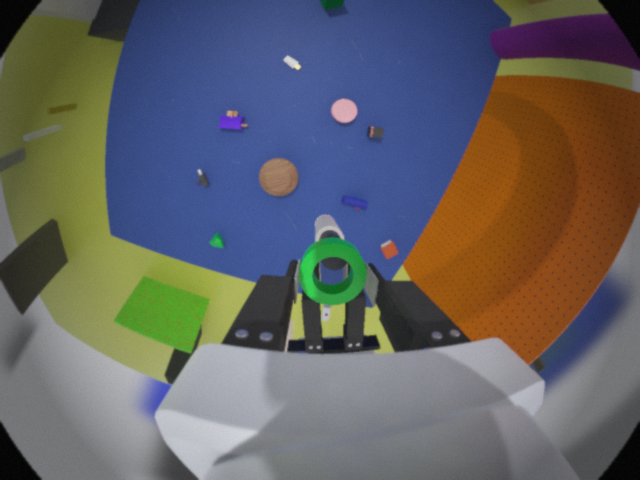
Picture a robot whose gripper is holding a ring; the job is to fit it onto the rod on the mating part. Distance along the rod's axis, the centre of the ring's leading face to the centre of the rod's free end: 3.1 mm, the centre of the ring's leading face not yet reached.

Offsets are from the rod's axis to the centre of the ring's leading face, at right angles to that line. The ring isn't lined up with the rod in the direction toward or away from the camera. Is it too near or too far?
Too far
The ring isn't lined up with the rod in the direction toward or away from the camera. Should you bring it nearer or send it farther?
Nearer
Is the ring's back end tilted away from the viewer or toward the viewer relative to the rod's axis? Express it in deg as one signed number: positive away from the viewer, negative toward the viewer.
+2
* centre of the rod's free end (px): (334, 256)
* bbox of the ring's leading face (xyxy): [301, 237, 362, 294]
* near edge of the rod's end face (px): (331, 243)
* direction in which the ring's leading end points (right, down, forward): [0.01, -0.26, 0.97]
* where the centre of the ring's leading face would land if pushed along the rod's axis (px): (331, 266)
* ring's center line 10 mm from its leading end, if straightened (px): (332, 272)
